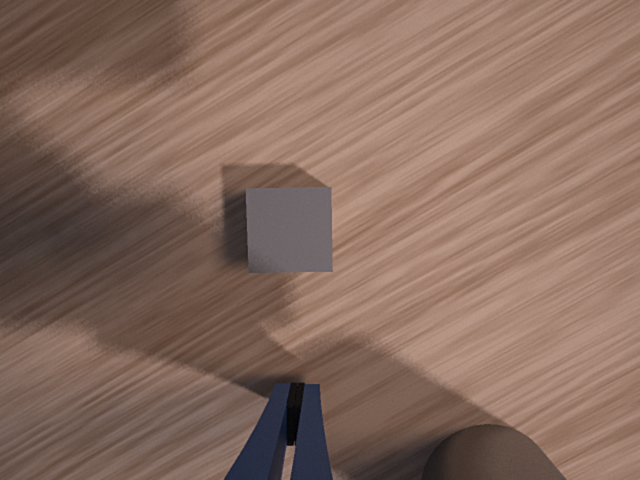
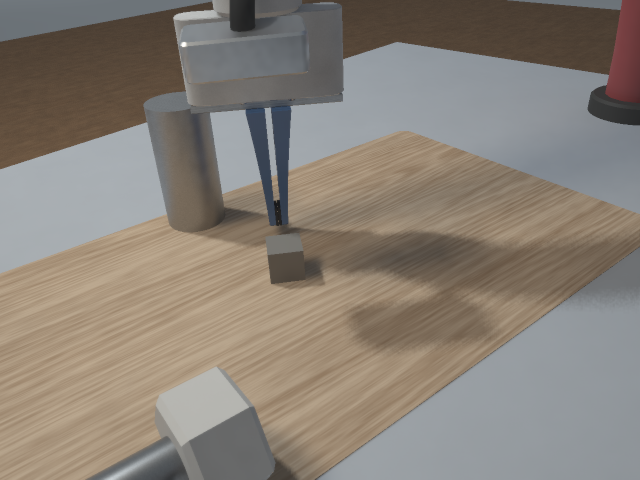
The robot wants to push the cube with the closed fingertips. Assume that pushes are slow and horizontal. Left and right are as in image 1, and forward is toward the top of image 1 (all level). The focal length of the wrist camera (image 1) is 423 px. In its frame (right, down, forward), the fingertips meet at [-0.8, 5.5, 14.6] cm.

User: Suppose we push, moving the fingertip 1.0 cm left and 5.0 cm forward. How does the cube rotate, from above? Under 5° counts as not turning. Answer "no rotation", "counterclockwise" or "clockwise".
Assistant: clockwise

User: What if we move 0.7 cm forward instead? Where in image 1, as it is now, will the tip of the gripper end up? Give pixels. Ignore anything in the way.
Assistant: [297, 379]

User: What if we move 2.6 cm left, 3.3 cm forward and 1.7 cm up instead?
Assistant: [204, 319]
